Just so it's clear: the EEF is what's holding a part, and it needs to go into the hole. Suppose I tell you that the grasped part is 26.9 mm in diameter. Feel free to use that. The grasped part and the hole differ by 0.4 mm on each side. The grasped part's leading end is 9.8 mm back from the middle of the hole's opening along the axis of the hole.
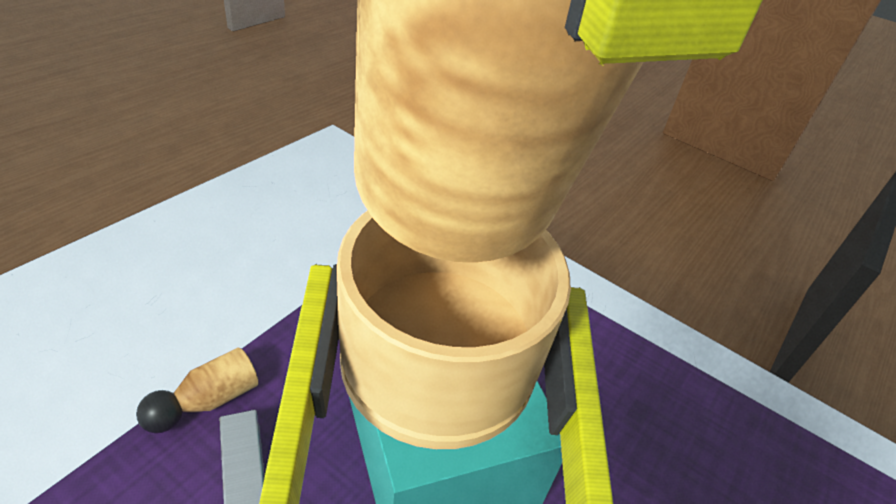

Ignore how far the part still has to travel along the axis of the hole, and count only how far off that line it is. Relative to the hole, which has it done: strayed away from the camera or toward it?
away

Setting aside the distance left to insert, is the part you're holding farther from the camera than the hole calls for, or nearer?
Farther
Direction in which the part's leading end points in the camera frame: [-0.15, 0.48, 0.86]
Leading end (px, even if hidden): x=458, y=172

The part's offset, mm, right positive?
-1.5 mm

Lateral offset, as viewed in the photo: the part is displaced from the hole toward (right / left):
Left

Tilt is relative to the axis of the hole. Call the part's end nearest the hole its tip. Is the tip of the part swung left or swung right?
It's swung left.

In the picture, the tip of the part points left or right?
left
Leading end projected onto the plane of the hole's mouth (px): x=450, y=227
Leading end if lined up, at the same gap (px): x=465, y=206

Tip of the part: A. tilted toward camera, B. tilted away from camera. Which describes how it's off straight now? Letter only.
B
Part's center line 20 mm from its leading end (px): x=492, y=53
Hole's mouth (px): x=455, y=261
